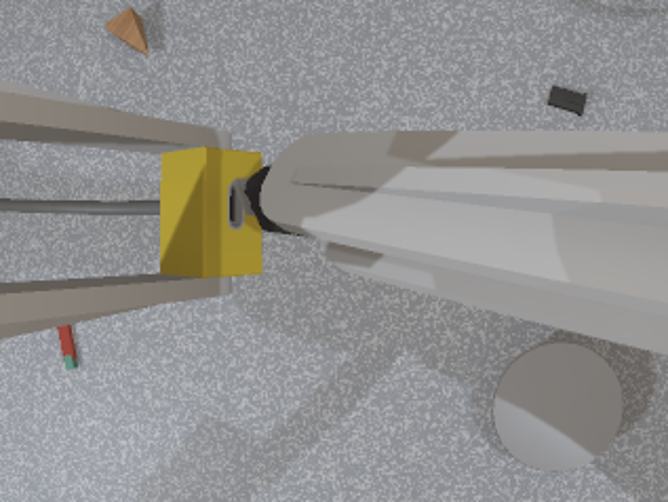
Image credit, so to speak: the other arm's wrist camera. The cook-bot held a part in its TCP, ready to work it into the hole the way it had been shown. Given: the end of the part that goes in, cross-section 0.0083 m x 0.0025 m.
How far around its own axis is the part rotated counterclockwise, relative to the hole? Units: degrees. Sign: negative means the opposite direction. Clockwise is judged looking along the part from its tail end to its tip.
32
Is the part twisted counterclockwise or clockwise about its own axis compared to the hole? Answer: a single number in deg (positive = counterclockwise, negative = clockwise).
32
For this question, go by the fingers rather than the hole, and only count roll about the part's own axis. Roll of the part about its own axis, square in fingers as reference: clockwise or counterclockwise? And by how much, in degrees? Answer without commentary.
Clockwise, 31°
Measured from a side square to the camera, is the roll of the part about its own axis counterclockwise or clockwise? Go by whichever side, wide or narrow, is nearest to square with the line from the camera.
Counterclockwise
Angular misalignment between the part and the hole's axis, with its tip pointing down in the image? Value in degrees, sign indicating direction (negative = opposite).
-5
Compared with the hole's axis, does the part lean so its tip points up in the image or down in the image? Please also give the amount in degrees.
Up, 5°
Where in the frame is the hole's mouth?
(236, 205)
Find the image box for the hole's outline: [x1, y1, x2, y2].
[229, 183, 242, 227]
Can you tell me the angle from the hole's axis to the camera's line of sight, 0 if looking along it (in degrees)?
39°
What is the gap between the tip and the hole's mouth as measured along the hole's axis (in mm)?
2.1 mm
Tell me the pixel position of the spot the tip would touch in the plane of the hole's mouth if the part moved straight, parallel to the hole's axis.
(236, 196)
